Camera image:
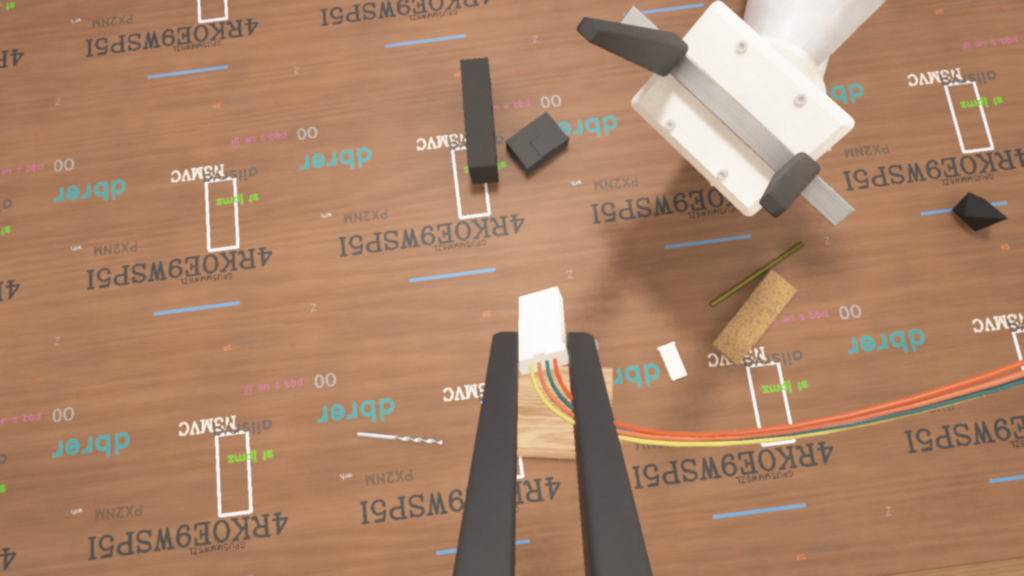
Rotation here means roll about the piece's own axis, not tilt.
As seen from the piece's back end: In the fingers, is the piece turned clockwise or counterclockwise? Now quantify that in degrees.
counterclockwise, 20 degrees

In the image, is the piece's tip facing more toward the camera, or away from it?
away
